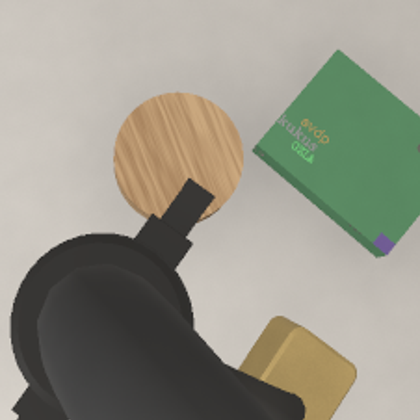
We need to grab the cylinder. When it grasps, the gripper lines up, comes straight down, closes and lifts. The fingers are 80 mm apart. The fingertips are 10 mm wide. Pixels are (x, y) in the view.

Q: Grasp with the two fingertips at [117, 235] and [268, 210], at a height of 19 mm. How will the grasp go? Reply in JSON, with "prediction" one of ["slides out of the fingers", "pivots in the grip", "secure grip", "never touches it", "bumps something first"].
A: {"prediction": "slides out of the fingers"}
